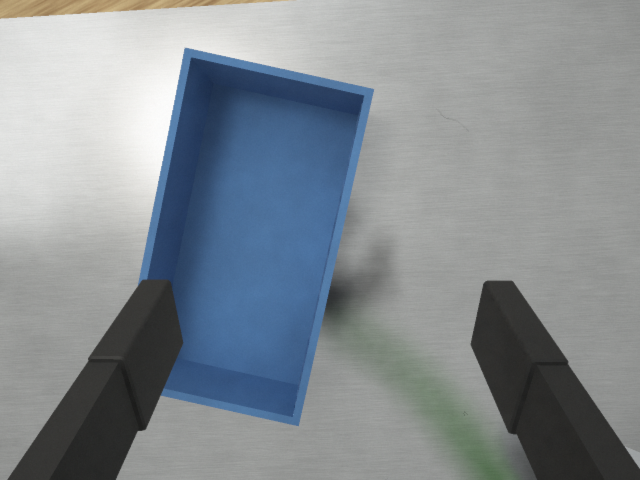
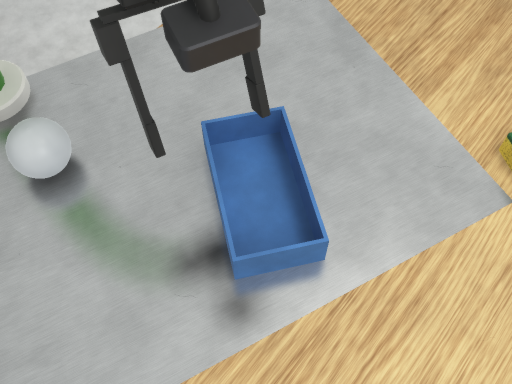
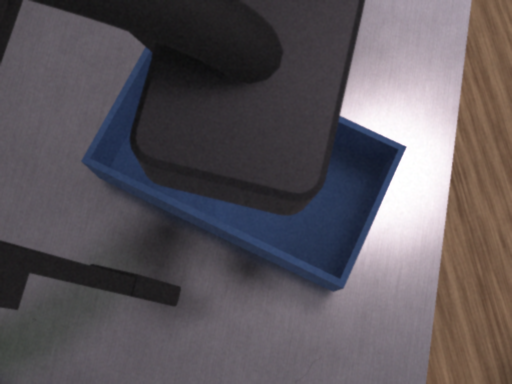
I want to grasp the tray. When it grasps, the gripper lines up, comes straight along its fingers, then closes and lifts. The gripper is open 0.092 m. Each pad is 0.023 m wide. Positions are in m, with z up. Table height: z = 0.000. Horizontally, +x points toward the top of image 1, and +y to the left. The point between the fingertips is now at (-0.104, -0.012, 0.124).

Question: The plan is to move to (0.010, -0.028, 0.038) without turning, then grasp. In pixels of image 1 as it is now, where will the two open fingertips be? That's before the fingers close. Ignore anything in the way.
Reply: (265, 47) and (451, 46)

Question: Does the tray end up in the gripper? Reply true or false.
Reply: false

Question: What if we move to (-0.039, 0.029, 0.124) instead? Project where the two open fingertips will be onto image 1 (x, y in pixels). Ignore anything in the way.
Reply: (36, 99) and (340, 98)

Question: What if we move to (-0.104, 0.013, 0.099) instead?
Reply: (134, 297) and (383, 298)

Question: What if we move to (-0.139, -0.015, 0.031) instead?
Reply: (244, 337) and (416, 338)

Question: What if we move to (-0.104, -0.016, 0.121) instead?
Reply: (192, 310) and (484, 312)

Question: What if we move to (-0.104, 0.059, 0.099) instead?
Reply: (10, 297) and (257, 298)

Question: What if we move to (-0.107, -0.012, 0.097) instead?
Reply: (203, 304) and (449, 305)

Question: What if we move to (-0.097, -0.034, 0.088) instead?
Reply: (263, 273) and (499, 274)

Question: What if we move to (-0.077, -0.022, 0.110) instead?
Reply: (217, 225) and (490, 225)
